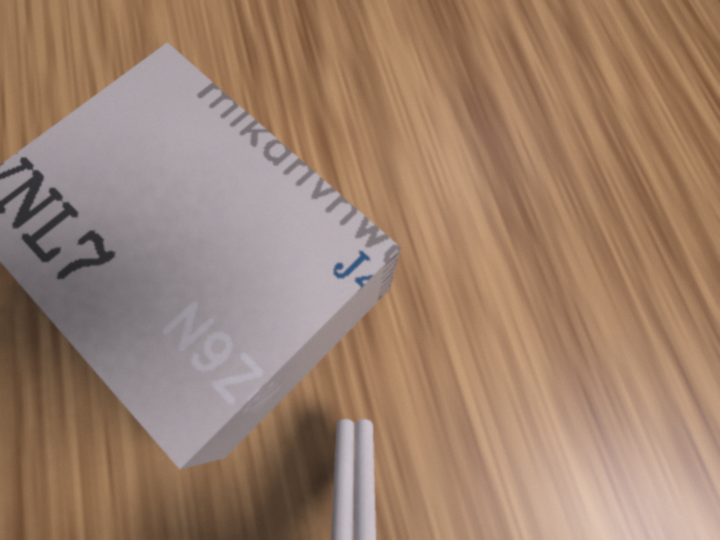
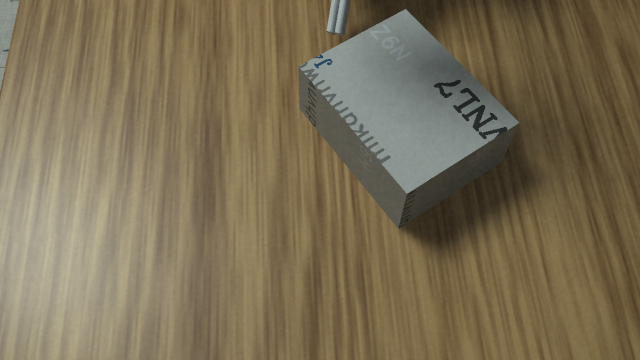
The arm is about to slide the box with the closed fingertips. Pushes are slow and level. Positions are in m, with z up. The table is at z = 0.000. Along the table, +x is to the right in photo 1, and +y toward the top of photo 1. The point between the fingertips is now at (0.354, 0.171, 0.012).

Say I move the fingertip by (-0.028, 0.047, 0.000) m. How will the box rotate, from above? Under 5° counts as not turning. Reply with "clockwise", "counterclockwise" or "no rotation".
counterclockwise

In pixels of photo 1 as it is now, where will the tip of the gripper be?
(252, 257)

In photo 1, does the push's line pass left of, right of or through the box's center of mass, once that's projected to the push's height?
Right of it

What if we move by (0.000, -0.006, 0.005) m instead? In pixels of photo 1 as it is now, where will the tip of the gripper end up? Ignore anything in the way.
(354, 469)

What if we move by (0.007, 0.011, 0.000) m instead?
(381, 391)

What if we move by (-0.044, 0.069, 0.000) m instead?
(202, 186)
